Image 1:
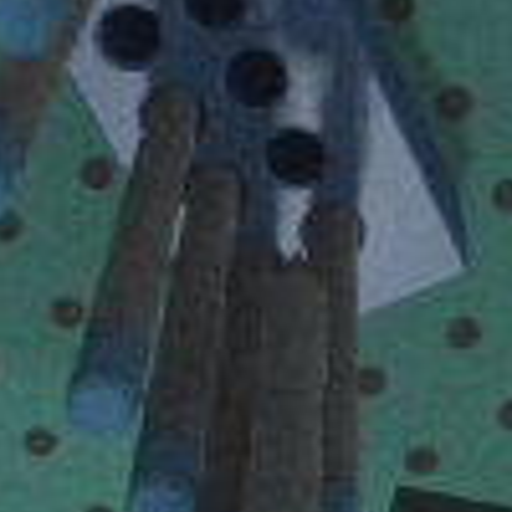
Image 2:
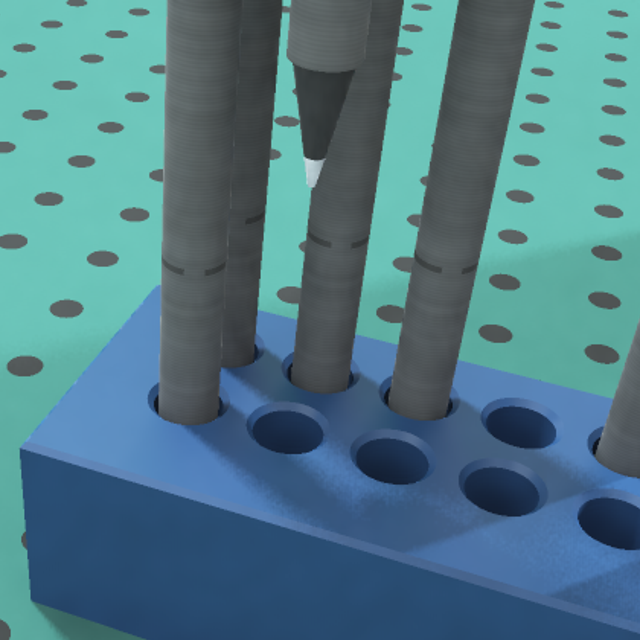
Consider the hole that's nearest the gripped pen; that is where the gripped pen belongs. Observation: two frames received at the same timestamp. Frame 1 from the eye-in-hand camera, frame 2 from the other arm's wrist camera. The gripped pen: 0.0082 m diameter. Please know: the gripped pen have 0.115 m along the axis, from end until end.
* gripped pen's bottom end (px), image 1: (298, 250)
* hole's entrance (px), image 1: (294, 158)
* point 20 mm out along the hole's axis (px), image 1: (290, 209)
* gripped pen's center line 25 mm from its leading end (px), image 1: (293, 333)
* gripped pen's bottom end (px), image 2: (311, 186)
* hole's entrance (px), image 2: (288, 427)
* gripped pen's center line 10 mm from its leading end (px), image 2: (320, 101)
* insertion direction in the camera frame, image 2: [-0.05, 0.78, 0.63]
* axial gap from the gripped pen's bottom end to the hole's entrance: 3.6 cm
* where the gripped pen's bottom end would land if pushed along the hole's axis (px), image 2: (284, 434)
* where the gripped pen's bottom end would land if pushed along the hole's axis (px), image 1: (303, 154)

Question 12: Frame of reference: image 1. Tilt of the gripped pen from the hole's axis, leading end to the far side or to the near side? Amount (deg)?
0.0°

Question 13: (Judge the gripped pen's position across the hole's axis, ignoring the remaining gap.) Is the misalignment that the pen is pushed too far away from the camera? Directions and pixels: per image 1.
No

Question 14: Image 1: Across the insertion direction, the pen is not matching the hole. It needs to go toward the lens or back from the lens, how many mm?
Back from the lens, 1 mm.
